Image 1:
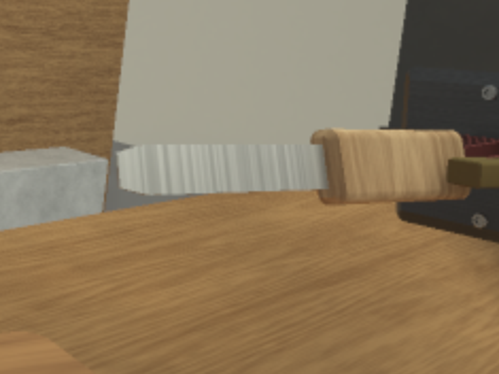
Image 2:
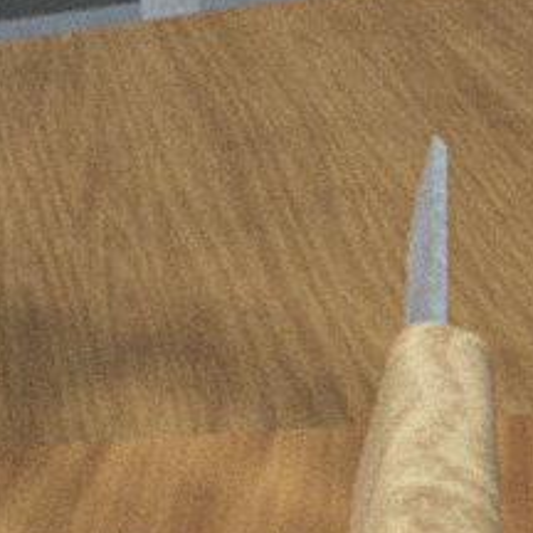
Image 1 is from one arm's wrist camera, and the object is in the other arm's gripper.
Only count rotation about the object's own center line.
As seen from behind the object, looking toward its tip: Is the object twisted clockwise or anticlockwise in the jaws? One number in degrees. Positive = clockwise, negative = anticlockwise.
14
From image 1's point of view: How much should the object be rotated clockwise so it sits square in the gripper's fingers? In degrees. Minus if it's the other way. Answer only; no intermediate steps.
14
